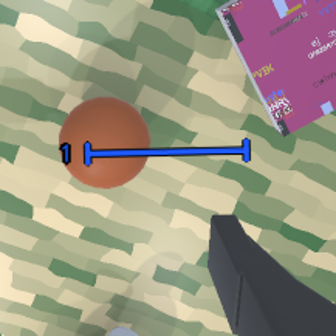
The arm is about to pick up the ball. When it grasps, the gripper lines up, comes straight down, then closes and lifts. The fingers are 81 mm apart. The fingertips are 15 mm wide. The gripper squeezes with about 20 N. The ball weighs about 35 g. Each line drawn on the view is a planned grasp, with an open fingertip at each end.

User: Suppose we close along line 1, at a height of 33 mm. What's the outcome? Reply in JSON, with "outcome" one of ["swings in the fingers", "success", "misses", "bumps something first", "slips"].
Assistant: {"outcome": "bumps something first"}
